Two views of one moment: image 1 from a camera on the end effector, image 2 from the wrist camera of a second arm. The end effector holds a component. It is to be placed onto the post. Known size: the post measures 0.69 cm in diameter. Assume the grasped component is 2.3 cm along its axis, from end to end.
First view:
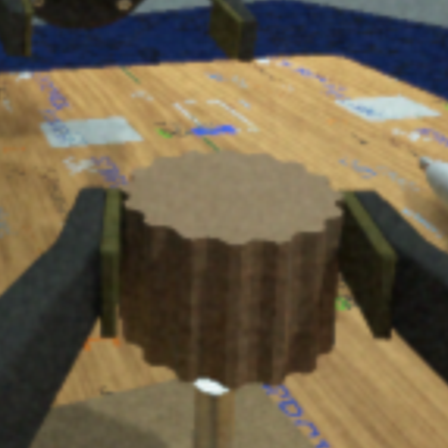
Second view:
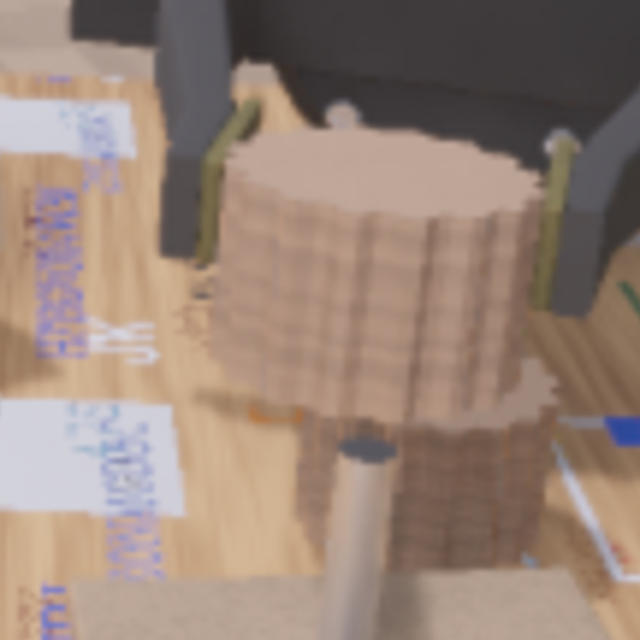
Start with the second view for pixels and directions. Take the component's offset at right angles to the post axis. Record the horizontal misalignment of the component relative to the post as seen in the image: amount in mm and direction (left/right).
1.6 mm left
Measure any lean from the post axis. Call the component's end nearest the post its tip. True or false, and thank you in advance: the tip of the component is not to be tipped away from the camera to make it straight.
False
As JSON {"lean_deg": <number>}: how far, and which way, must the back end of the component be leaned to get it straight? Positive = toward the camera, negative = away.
{"lean_deg": 2.8}
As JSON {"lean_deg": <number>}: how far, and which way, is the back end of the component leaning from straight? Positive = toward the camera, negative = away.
{"lean_deg": -2.8}
